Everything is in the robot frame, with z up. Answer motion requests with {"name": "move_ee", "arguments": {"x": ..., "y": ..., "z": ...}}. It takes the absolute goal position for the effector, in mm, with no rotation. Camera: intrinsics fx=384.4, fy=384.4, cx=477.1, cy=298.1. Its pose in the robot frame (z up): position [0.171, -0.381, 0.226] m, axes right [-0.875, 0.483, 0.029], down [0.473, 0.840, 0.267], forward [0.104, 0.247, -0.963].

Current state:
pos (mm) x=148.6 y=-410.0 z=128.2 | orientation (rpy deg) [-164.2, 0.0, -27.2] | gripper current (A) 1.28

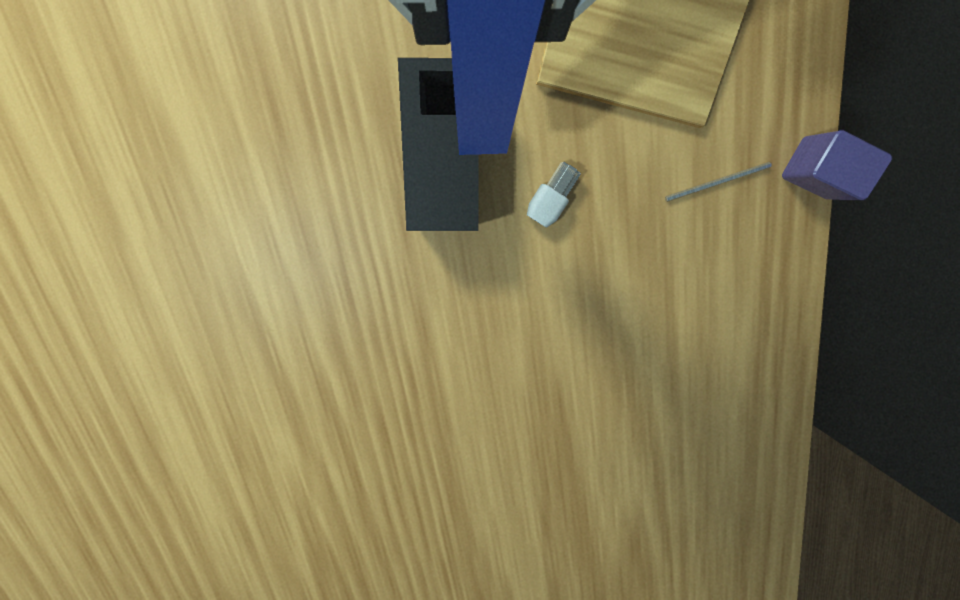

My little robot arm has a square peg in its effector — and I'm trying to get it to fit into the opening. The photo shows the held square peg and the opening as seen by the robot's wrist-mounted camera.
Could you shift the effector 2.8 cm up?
{"name": "move_ee", "arguments": {"x": 148.6, "y": -410.0, "z": 156.2}}
